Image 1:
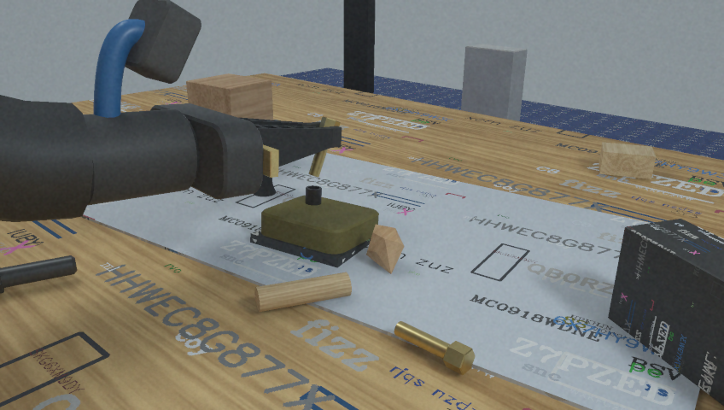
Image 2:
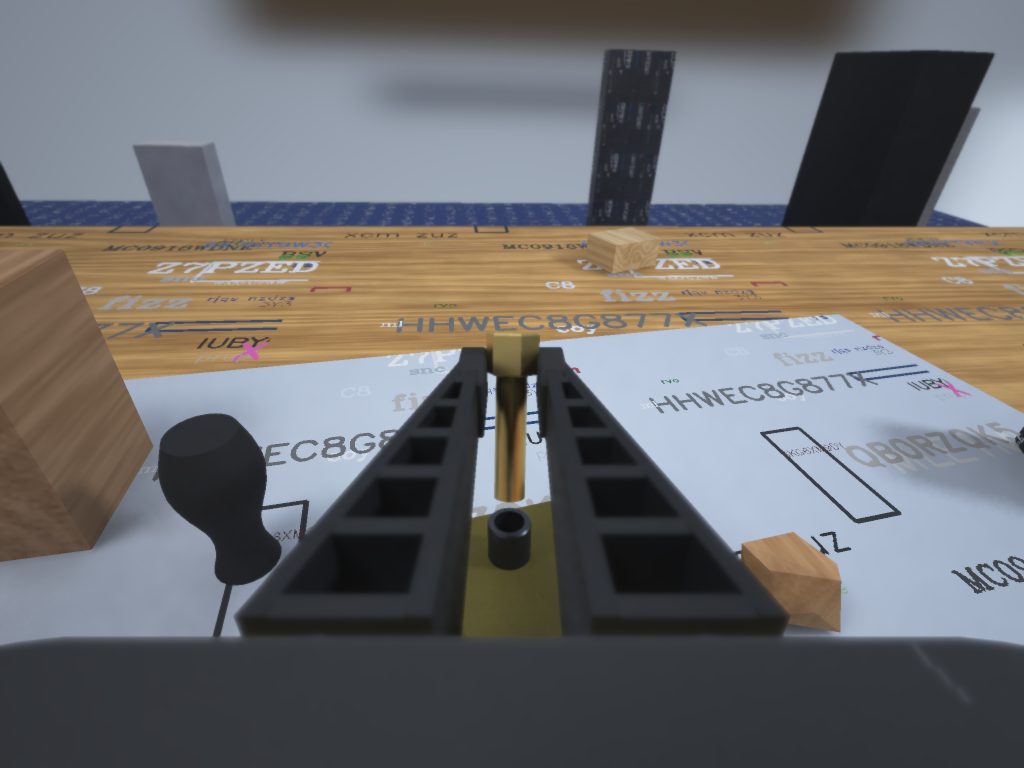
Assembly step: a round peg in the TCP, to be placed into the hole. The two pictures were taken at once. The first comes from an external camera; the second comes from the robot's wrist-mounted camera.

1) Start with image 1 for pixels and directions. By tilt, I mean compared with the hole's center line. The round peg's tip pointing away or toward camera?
toward
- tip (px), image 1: [313, 175]
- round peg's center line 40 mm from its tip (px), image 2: [512, 347]
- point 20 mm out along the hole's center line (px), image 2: [509, 462]
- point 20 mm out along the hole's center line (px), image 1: [314, 161]
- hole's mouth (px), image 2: [509, 521]
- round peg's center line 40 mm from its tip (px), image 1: [329, 124]
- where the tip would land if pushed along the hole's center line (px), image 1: [313, 187]

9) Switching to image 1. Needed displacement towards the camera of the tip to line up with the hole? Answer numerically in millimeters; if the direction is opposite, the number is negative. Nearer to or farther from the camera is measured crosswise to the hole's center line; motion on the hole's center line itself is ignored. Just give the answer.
-0.4
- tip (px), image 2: [509, 496]
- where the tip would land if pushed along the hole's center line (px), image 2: [509, 523]

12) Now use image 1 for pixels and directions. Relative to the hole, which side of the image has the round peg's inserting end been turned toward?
Left

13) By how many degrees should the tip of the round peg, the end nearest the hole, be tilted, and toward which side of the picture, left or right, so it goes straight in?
15° to the right
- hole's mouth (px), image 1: [313, 187]
